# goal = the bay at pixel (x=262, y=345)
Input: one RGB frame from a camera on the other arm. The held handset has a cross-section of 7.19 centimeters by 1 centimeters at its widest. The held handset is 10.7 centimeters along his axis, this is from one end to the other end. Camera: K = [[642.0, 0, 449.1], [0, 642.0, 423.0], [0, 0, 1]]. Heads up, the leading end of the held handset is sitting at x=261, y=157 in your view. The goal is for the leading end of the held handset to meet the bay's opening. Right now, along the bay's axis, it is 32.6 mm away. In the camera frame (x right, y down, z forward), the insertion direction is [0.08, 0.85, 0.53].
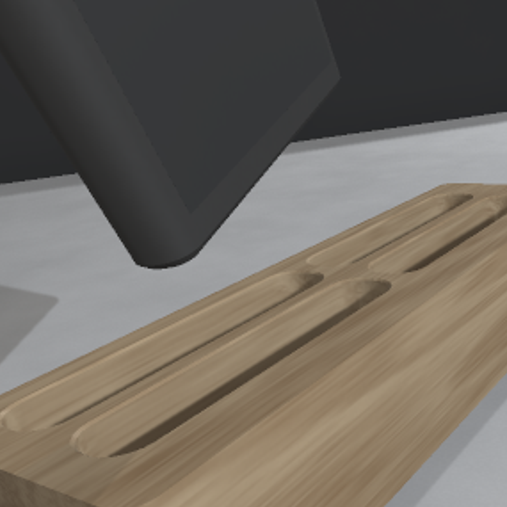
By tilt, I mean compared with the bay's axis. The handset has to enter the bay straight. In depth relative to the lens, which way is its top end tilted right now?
Toward the lens

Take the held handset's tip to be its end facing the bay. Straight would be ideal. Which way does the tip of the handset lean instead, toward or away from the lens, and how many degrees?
Away from the lens, 8°

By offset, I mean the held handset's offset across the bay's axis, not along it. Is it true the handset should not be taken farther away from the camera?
Yes

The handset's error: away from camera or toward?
Away from the camera.

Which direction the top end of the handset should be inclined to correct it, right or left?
It should be inclined to the right.

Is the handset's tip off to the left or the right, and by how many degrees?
The right, 12°

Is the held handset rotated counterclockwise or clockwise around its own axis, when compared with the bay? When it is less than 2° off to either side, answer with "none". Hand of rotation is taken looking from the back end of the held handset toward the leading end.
counterclockwise

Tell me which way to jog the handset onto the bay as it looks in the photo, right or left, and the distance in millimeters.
Left, 7.5 millimeters
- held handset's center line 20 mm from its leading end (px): x=204, y=25
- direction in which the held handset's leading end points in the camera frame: [0.23, 0.70, 0.67]
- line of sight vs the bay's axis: 67°
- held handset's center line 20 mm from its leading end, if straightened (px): x=231, y=18
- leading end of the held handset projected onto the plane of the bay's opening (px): x=300, y=334
